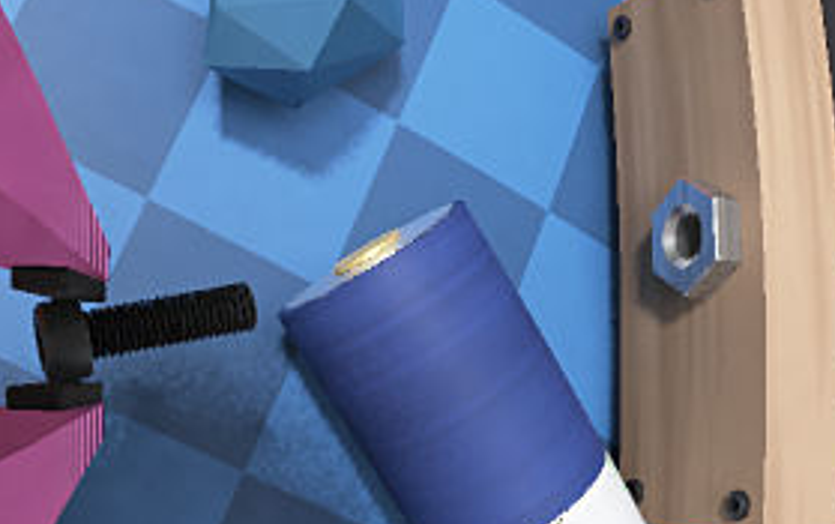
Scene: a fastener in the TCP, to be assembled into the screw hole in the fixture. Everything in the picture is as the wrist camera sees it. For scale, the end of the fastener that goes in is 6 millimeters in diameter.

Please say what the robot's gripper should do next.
Swing the fastener's back end 12° toward the top of the picture and 5° away from the viewer, pivoting on its leading end. Shift the fastener 13.6 mm toward the top of the picture and 12.7 mm away from the viewer. Then push it straight in.

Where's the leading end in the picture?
(248,306)

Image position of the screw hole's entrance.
(682,235)

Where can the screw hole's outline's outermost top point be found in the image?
(683,212)

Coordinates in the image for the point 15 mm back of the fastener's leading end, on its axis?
(124,329)

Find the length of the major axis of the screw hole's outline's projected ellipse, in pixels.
47

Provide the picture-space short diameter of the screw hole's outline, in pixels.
29

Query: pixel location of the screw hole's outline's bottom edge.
(680,259)

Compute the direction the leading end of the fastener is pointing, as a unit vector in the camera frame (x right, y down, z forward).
[0.94, -0.19, 0.29]

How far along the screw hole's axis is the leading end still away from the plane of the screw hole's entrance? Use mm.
72.1 mm

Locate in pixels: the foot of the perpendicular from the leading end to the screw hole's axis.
(230,193)

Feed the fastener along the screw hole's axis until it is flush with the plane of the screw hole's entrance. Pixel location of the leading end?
(727,331)

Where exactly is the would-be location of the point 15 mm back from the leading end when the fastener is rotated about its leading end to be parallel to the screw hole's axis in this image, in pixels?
(120,300)
